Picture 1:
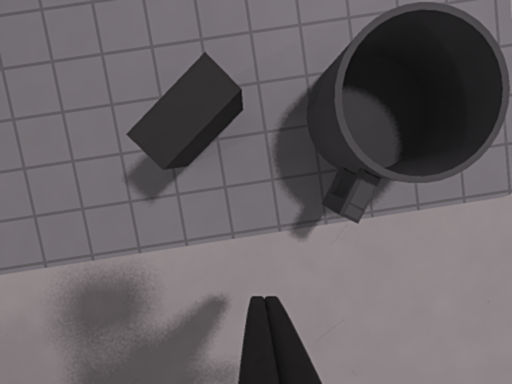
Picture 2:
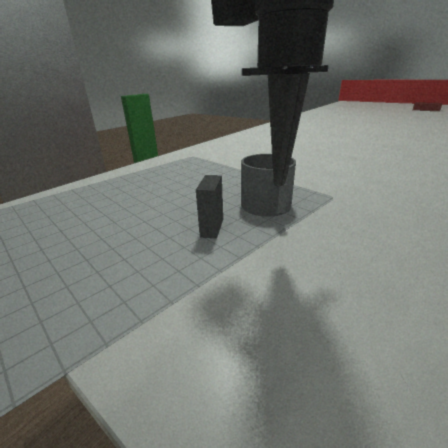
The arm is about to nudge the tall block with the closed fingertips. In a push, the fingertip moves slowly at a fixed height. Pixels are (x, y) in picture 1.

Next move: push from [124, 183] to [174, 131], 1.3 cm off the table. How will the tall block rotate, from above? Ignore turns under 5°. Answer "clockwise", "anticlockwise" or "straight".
clockwise
